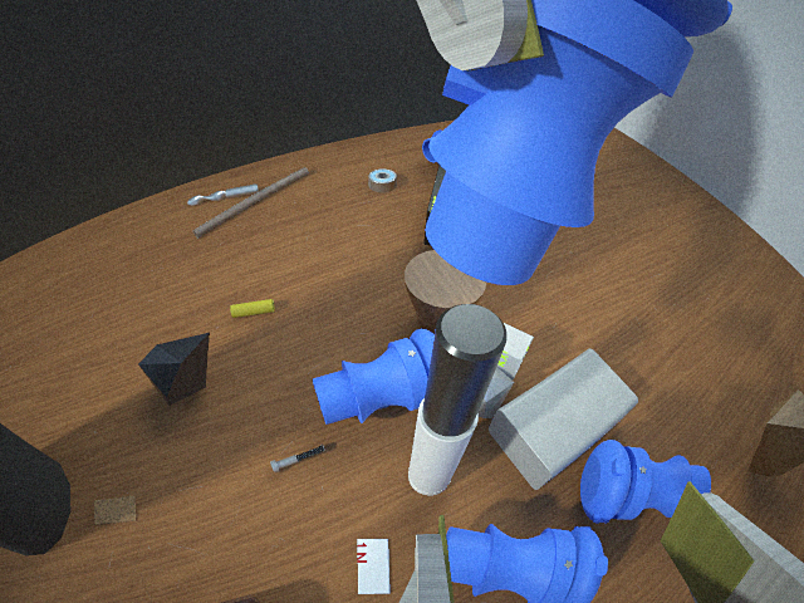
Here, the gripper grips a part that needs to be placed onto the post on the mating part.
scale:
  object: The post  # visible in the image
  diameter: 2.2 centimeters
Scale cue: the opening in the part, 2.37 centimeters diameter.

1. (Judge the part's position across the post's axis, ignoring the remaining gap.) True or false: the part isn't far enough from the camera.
True

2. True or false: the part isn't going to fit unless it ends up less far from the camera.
False

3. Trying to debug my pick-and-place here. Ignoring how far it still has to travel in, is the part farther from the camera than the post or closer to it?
Closer

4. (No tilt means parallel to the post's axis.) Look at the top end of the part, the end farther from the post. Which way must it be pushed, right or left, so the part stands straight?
Left

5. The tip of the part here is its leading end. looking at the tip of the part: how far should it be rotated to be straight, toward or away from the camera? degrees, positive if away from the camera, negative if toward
+10°

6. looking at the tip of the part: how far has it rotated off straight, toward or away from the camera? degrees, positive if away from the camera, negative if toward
-10°

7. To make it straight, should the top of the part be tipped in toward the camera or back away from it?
It should be tipped 10 degrees in toward the camera.

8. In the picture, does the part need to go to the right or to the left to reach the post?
It needs to go to the right.

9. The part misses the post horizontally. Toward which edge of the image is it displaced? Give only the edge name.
left
